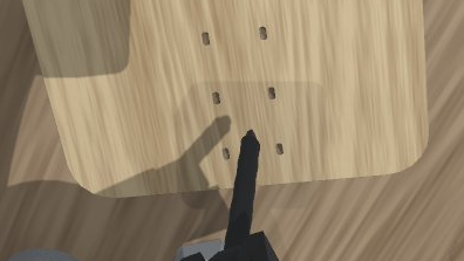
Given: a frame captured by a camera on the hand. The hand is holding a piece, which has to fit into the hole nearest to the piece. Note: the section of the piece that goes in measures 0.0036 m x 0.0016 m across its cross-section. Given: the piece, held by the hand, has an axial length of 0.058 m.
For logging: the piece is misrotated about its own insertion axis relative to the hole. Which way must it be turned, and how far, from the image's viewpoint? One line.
clockwise 17 degrees

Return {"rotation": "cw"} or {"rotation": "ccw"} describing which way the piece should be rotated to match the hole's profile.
{"rotation": "cw"}

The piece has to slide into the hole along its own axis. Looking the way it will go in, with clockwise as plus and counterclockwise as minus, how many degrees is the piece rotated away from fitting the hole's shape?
-17°

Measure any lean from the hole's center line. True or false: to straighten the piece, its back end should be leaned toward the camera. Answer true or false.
true

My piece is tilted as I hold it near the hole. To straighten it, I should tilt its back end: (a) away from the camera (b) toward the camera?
b

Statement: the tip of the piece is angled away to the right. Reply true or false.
false

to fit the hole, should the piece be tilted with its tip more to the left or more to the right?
right

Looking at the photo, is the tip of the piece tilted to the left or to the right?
To the left.

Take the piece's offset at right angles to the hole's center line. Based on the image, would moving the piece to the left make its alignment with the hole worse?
Yes
